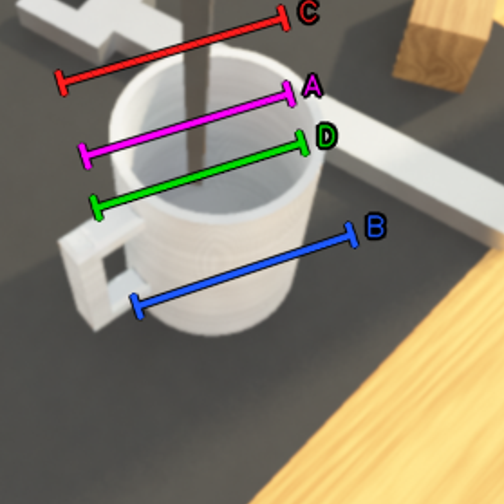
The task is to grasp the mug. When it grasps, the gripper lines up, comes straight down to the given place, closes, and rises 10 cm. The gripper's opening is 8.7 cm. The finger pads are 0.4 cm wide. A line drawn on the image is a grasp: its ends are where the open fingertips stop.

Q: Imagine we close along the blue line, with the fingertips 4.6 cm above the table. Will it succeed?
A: No.
